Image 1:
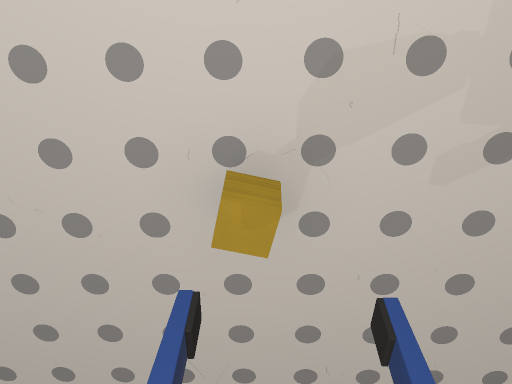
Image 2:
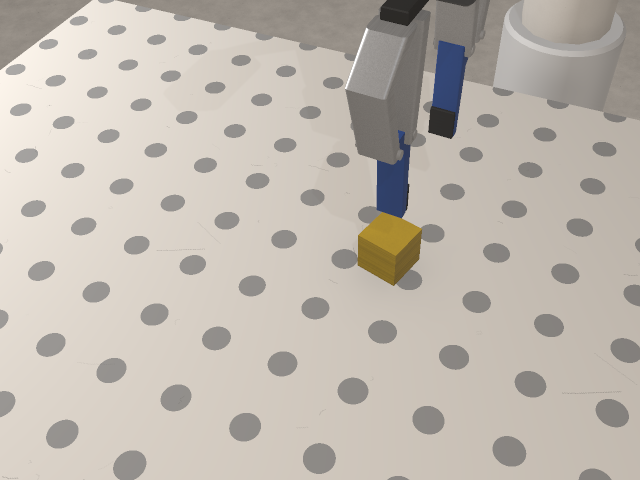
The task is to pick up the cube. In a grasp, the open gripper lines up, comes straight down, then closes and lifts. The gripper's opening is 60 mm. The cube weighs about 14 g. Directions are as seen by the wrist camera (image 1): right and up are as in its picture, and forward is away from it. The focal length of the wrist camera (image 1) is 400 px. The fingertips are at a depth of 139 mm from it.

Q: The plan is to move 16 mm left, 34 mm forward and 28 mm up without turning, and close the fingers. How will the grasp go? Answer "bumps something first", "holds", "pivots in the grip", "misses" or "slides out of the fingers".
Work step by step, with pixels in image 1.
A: Open fingertips: (175, 219) and (313, 223)
Their height above the table: 18 mm
Way in: clear.
The fingers overlap it by 7 mm from their tips.
Width at the pads: 27 mm
Once gripped, the pads press on it head-on.
Weight: about 14 g
Center of mass: (246, 213), 1 mm horizontally from the middle of where it's gripped
The pads can hold that.
Answer: holds

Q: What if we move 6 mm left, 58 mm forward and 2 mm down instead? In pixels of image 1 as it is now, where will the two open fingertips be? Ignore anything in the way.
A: (204, 275) and (325, 279)

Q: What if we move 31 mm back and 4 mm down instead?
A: (185, 350) and (407, 359)
